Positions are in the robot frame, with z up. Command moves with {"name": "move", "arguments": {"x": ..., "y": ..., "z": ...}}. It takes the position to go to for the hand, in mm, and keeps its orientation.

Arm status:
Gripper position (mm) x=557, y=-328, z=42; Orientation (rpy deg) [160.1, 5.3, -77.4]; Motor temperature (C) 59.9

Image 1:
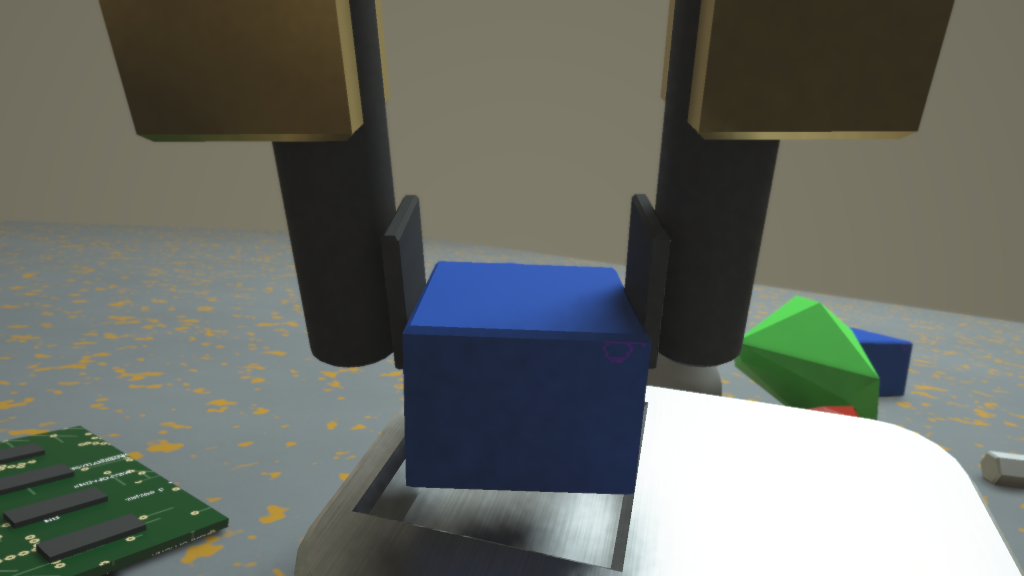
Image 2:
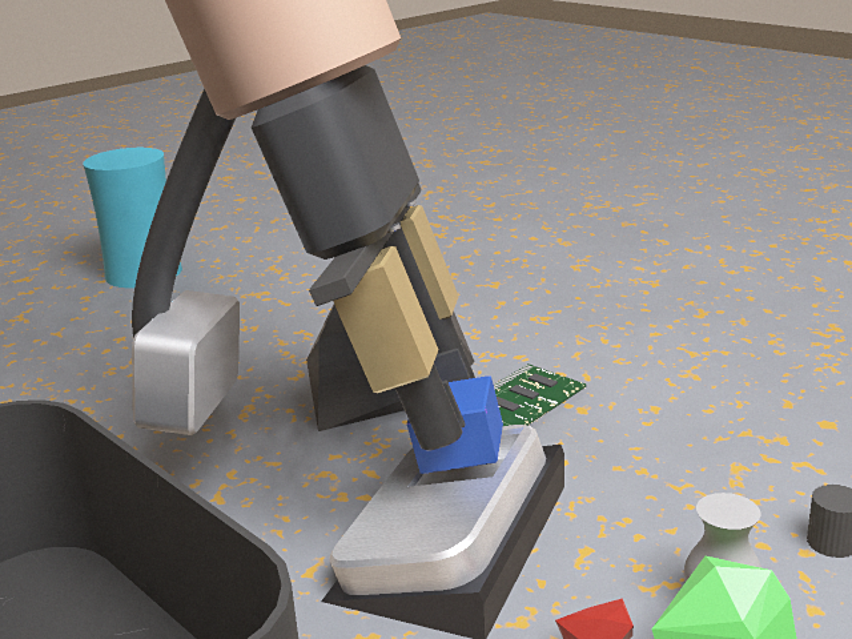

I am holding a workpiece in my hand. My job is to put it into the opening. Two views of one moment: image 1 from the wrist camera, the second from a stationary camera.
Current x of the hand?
557 mm
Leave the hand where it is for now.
{"name": "move", "arguments": {"x": 557, "y": -328, "z": 42}}
